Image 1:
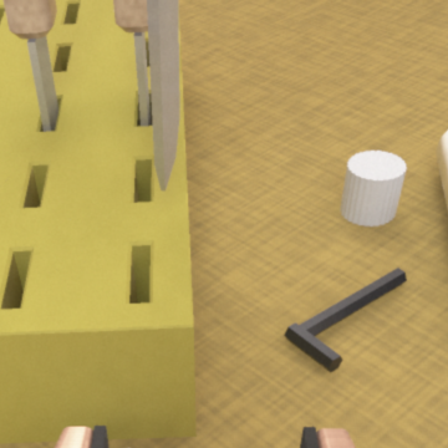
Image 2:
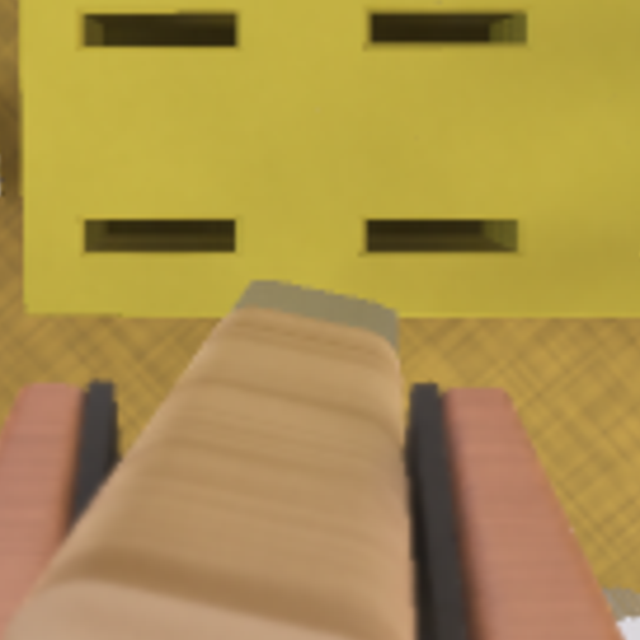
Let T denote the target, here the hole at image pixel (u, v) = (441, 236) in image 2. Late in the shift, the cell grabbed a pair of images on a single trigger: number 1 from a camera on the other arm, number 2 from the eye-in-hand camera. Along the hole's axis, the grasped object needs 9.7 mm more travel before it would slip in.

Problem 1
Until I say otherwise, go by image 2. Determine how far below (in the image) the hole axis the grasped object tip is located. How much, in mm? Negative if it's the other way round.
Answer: 6.7
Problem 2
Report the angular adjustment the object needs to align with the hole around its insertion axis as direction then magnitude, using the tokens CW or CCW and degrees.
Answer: CCW 11.4
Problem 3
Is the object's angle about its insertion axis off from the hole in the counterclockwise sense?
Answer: No.
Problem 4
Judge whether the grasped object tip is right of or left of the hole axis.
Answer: left
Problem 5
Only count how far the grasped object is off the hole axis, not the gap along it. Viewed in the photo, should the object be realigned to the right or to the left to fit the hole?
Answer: Right
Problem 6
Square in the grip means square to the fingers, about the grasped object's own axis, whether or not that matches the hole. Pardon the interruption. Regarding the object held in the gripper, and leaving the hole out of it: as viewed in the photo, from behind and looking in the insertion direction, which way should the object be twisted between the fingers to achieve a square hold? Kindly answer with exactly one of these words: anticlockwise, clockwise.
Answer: anticlockwise
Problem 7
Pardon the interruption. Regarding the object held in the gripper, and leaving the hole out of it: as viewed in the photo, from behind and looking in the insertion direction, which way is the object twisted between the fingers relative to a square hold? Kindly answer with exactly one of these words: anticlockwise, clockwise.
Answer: clockwise
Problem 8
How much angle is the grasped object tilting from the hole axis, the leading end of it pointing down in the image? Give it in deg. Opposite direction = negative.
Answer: -1.1
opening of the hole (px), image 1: (142, 178)
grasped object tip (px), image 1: (168, 173)
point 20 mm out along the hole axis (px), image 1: (136, 94)
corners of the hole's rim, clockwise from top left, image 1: (135, 157), (151, 156), (150, 200), (133, 201)
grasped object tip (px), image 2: (324, 295)
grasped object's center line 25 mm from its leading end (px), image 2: (315, 325)
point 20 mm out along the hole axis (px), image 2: (462, 249)
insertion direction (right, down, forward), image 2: [0.05, -0.20, 0.98]
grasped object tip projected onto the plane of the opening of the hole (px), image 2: (321, 286)
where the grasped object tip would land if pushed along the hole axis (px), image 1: (170, 212)
